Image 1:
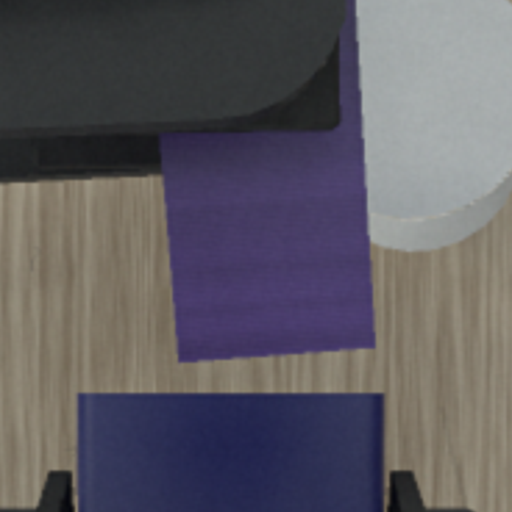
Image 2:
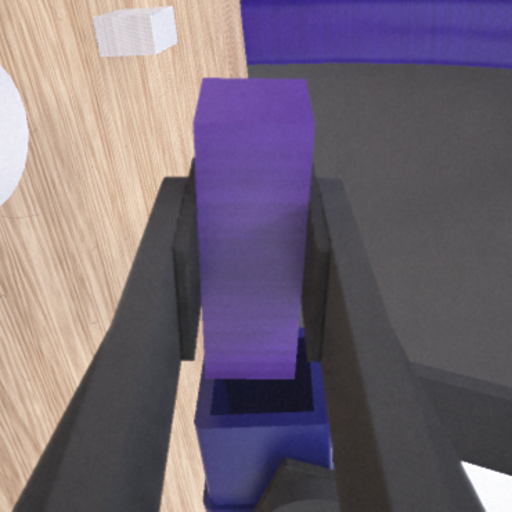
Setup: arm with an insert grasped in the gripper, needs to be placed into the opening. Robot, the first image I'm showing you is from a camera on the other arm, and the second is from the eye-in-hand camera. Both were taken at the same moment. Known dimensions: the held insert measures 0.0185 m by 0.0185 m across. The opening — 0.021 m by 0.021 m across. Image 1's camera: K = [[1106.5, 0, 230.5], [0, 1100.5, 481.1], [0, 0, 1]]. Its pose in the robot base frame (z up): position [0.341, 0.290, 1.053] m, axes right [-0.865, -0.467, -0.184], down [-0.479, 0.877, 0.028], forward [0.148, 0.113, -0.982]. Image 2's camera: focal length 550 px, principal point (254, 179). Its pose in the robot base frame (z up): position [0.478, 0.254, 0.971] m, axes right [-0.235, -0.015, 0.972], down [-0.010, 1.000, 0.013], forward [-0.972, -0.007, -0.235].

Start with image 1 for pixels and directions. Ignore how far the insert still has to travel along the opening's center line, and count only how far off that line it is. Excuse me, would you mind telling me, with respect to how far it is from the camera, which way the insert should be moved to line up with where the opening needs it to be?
Nearer the camera

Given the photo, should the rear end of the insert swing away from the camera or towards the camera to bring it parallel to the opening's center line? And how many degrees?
6.3° away

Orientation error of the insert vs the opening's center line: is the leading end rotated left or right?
right

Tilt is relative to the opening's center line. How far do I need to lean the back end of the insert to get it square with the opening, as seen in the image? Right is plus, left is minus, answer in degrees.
4.3°

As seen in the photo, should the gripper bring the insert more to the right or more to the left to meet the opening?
It should bring it more to the left.

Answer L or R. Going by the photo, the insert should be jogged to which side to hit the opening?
L

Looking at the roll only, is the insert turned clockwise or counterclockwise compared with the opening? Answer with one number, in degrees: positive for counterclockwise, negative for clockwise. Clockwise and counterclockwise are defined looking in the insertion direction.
1.6
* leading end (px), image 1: (270, 352)
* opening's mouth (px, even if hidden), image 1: (230, 398)
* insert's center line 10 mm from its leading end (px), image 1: (263, 253)
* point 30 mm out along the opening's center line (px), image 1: (230, 94)
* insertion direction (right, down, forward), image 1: [0.00, 1.00, 0.04]
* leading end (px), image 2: (250, 343)
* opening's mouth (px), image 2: (262, 373)
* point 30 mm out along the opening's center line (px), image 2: (249, 260)
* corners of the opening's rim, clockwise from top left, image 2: (219, 340), (308, 336), (314, 411), (209, 415)
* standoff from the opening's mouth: 5 mm
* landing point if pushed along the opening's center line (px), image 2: (252, 359)
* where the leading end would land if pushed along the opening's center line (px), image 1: (270, 399)
